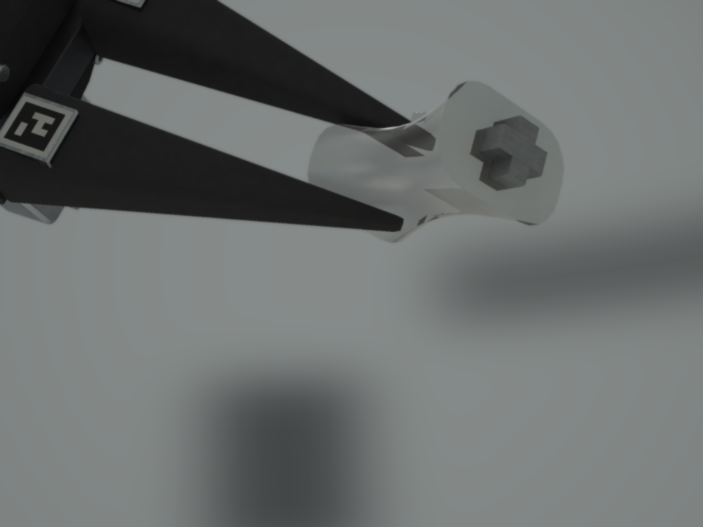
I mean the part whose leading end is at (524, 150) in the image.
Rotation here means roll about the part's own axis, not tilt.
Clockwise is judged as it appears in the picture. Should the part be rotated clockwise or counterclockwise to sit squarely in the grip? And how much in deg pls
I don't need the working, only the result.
8.6° clockwise

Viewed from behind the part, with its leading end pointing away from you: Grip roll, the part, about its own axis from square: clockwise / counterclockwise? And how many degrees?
8.6° clockwise

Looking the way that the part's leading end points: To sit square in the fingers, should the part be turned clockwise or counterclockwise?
Counterclockwise

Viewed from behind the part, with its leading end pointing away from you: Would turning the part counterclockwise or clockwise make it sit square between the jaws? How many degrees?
8.6° counterclockwise
